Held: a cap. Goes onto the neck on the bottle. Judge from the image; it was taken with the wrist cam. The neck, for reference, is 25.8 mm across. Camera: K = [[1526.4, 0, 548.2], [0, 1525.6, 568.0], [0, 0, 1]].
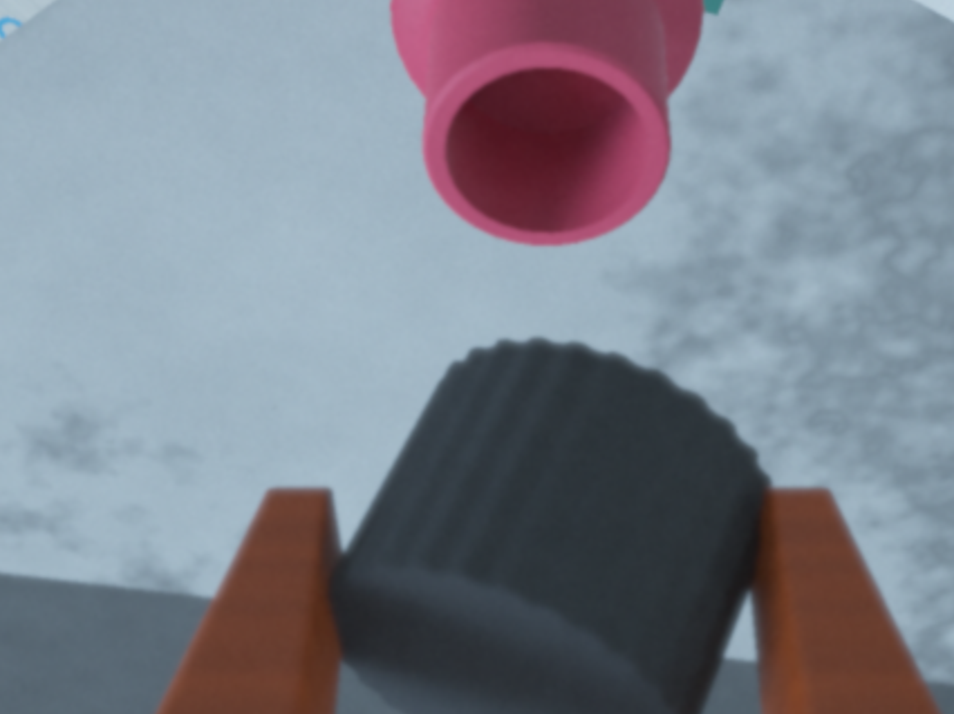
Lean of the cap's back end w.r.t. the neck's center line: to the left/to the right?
left
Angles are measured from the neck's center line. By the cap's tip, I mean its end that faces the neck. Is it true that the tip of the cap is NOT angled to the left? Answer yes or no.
yes
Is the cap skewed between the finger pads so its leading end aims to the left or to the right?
right
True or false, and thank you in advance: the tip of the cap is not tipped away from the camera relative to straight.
True
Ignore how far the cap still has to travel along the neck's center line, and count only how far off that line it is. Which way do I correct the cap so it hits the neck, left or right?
left
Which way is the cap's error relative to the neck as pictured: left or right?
Right
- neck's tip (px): [546, 154]
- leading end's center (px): [601, 466]
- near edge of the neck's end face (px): [543, 50]
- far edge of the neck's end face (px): [549, 245]
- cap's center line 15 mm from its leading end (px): [536, 604]
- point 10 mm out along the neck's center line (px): [546, 219]
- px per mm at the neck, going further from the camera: 7.9
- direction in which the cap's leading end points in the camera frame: [0.37, -0.79, 0.48]
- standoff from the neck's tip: 42.1 mm
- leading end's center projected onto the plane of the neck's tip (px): [593, 155]
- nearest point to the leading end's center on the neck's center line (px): [546, 465]
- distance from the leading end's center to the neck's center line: 4.8 mm
